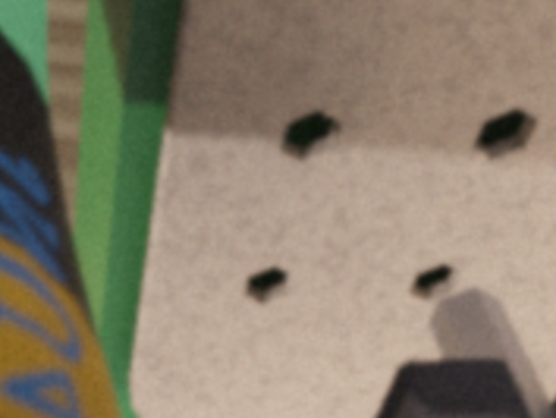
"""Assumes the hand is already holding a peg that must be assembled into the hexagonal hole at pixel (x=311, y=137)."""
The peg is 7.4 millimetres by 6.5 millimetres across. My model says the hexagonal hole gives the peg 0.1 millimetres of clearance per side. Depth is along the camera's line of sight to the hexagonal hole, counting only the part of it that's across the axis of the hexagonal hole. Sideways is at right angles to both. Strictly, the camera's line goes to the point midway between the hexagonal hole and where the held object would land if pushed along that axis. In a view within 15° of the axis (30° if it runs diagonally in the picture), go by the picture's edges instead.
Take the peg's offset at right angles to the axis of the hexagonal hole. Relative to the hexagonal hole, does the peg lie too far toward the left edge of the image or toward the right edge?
It lies too far toward the right edge.
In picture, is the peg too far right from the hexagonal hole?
Yes
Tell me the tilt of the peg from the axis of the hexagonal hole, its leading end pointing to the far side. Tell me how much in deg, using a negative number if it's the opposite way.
0.0
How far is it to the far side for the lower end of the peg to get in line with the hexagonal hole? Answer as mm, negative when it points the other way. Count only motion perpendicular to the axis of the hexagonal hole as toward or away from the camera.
-6.9
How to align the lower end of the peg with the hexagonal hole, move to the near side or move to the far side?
Near side
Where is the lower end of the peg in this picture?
(463, 311)
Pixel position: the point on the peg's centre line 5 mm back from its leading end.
(478, 345)
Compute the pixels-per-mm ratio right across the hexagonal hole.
8.5
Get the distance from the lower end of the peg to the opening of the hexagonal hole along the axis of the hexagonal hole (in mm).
28.9 mm
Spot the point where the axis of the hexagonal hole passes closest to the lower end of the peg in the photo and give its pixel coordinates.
(372, 301)
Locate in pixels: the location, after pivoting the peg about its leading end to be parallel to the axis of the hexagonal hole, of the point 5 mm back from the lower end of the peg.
(478, 345)
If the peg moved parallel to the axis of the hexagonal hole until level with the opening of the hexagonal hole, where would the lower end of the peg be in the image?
(388, 147)
